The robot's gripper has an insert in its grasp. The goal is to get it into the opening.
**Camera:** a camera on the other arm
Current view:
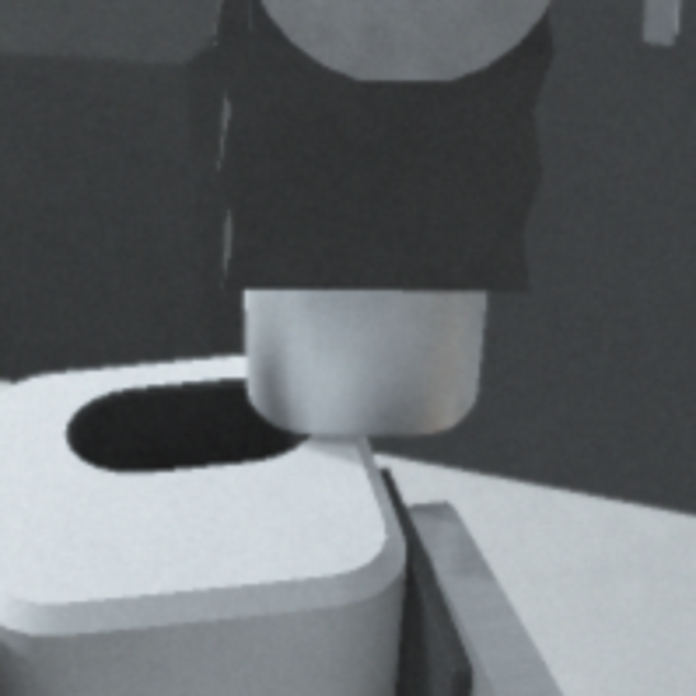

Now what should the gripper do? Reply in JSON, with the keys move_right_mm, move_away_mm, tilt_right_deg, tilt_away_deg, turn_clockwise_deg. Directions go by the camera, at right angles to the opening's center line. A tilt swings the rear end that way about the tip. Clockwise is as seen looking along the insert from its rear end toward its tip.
{"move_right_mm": -17.5, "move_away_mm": -2.9, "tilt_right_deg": -1, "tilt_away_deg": 3, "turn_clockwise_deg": -9}
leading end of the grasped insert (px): (361, 395)
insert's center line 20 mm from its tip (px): (368, 224)
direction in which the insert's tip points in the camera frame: [0.07, 0.79, 0.60]
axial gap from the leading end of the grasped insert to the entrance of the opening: 1.2 mm
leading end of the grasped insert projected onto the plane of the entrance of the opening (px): (361, 405)
